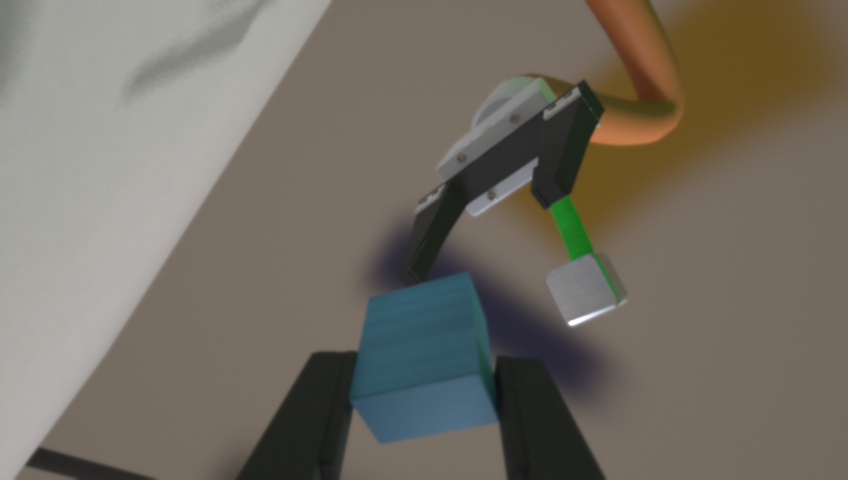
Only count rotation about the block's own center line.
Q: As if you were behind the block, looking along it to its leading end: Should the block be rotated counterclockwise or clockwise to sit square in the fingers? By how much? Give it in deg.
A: clockwise, 20 deg

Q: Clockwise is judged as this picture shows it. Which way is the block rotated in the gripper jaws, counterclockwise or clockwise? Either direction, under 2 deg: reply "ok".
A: counterclockwise
